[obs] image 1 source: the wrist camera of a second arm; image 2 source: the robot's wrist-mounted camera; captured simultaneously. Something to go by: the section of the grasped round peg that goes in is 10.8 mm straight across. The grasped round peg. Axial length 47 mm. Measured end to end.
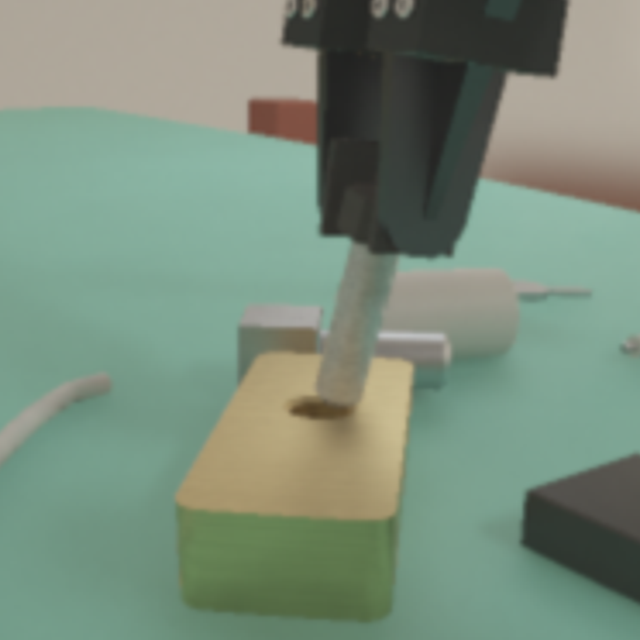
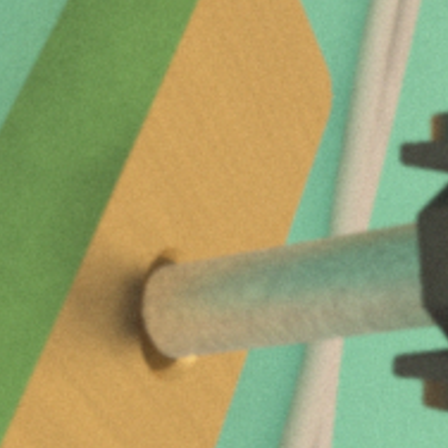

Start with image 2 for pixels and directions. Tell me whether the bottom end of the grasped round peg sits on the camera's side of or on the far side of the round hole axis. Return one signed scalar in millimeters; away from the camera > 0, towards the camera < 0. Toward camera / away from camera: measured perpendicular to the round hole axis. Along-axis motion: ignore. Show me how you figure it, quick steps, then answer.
Image 2: leading end at [162, 313], round hole at [172, 314]
Image 1: leading end at [336, 400], round hole at [319, 407]
Let g be the gap along the axis, d the offset away from image 2's camera, and s the offset downward in image 2
s ≈ -0.1 mm
In image 2 it looks -1.2 mm out along the axis: 0.87 g + 0.5 d = -1.2
In image 1 it looks 3.6 mm across the axis (right is positive): -0.89 d - 0.46 s = 3.6
Solving: g = 0.9 mm, d = -4.0 mm
Answer: -4.0

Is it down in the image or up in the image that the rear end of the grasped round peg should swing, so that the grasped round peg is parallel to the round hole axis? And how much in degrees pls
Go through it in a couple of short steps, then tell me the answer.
Leading end at [162, 313]
30 mm back along its center line: [387, 279]
If it were straight, that would be at [405, 326]
The difference has a component of 44.6 px up in the image
At about 9.48 px/mm, that's 44.6 / 9.48 = 4.7 mm
Its rear end leans asin(4.7 / 30) = 9° that way, so its leading end points down in the image
Answer: 9 deg down

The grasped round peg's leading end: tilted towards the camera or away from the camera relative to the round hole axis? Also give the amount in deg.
9 deg away

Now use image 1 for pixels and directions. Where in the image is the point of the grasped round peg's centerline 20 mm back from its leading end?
[357, 317]

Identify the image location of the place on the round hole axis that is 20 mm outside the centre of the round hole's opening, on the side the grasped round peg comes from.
[322, 318]

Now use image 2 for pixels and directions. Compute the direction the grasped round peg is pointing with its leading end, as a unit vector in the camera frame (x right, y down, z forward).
[-0.83, 0.12, 0.55]

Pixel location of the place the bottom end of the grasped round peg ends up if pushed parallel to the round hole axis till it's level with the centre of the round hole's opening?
[155, 313]

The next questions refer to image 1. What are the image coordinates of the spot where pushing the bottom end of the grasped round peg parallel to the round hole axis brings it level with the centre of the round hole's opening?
[336, 404]
